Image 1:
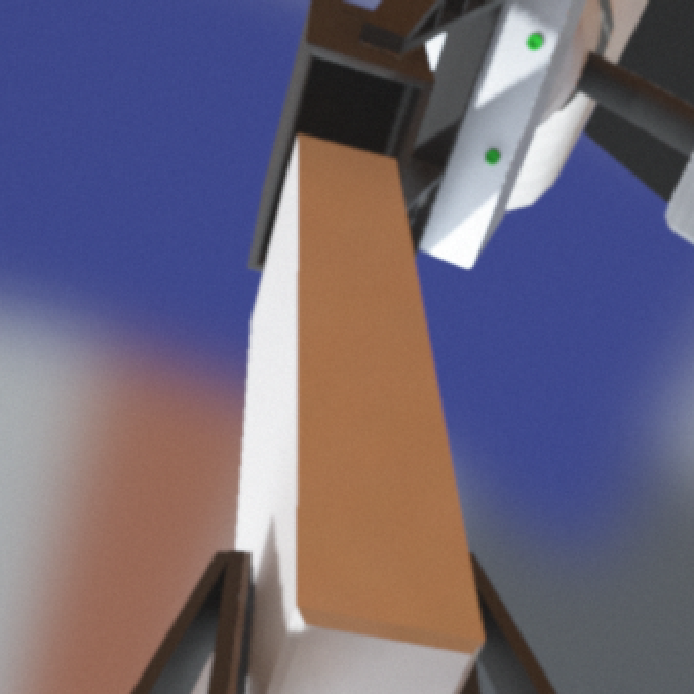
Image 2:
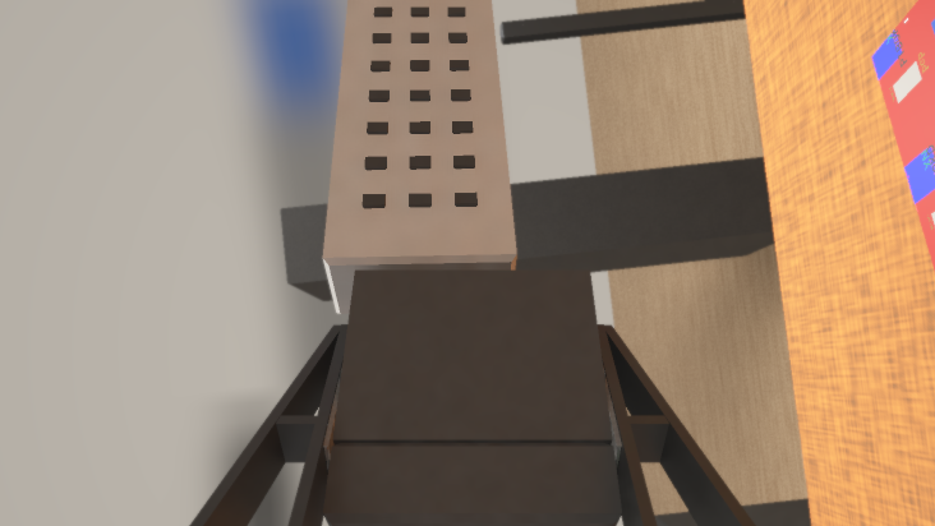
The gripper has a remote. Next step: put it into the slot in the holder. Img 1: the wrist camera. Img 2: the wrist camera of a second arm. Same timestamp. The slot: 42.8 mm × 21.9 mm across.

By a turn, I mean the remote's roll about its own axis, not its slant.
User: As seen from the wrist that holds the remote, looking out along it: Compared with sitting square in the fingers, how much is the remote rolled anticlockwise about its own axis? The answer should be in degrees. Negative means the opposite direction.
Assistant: -15.2

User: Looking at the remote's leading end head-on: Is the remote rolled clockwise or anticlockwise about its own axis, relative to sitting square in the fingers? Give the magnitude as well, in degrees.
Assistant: anticlockwise, 15.2 deg

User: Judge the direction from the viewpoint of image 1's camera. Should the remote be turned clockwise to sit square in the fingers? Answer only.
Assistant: no

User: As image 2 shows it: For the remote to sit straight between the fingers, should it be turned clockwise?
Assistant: yes
